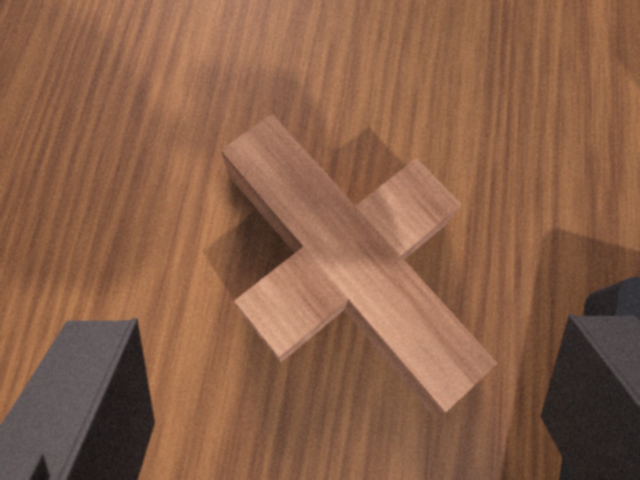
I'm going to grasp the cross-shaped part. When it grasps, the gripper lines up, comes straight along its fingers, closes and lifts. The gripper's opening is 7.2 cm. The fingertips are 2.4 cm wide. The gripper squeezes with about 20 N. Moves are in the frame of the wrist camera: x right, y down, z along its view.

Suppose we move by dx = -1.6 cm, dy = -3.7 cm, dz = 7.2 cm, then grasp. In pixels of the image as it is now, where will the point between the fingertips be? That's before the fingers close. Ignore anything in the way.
(286, 194)

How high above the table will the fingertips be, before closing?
0.9 cm

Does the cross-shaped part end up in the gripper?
No
